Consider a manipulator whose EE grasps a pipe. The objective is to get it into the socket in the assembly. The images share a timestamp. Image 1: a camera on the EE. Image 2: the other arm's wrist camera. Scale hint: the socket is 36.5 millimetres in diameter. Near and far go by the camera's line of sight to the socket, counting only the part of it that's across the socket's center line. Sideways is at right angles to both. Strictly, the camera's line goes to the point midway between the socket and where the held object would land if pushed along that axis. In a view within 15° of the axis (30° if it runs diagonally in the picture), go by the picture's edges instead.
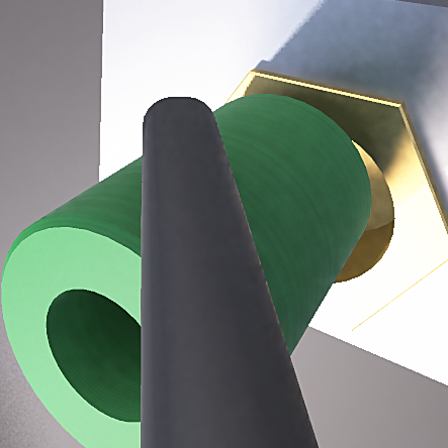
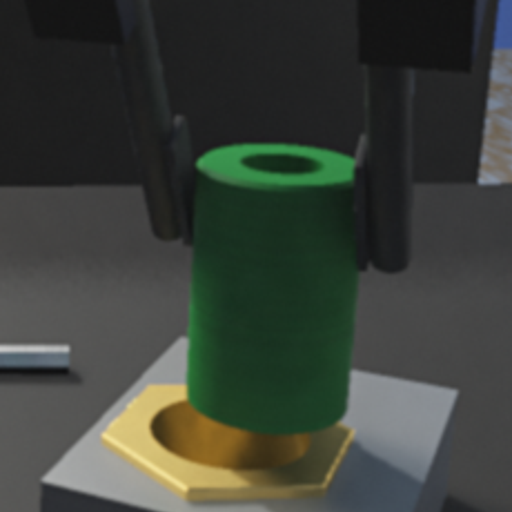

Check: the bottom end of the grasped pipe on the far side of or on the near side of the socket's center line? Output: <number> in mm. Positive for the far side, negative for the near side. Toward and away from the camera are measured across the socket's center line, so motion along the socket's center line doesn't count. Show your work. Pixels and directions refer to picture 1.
Picture 1: leading end at x=273, y=184, socket at x=300, y=203
Picture 2: leading end at x=265, y=397, socket at x=229, y=431
Let g be the gap along the axis, d the offset away from picture 1's camera, and s the offset to the right in picture 1
s ≈ -6.4 mm
In picture 1 it looks 0.4 mm out along the axis: 0.53 g + 0.85 d + 0.04 s = 0.4
In picture 2 it looks 8.2 mm out along the axis: 0.89 g + 0.31 d - 0.32 s = 8.2
Solving: g = 8.5 mm, d = -4.5 mm
=> -4.5

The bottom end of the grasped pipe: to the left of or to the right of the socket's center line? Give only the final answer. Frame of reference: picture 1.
Left

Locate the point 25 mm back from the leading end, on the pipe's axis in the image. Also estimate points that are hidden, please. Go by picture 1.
x=215, y=242

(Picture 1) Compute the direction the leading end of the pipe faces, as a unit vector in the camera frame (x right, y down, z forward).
[0.55, -0.28, 0.79]

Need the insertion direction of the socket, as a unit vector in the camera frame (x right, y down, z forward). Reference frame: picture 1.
[0.55, -0.28, 0.79]

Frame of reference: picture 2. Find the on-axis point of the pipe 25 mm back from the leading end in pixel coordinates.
x=272, y=294

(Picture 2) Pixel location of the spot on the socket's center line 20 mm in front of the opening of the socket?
x=234, y=350

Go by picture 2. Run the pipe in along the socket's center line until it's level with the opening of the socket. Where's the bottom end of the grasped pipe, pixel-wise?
x=263, y=431

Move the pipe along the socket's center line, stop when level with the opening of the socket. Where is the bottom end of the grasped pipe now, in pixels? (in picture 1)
x=289, y=168
